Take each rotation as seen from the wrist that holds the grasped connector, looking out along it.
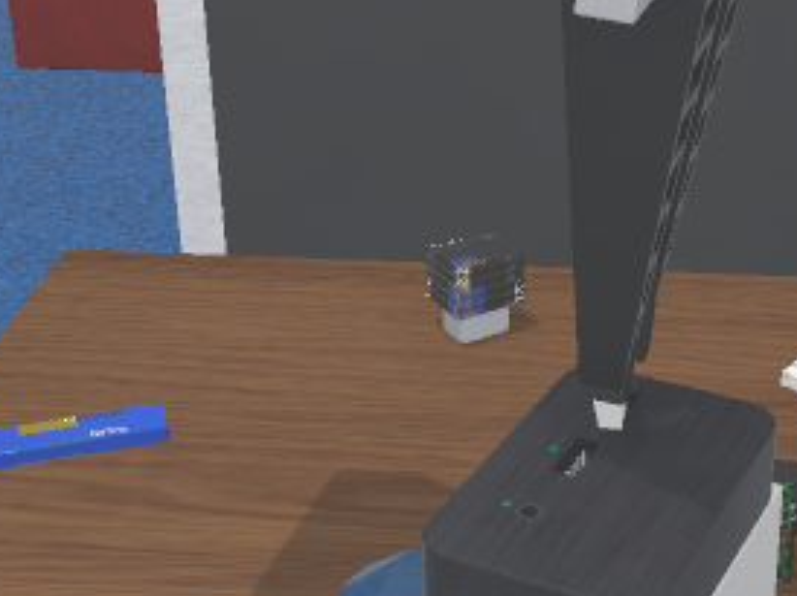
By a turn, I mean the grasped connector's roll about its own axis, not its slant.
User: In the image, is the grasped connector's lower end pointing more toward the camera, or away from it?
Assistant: away

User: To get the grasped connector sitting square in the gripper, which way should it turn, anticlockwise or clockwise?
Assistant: clockwise
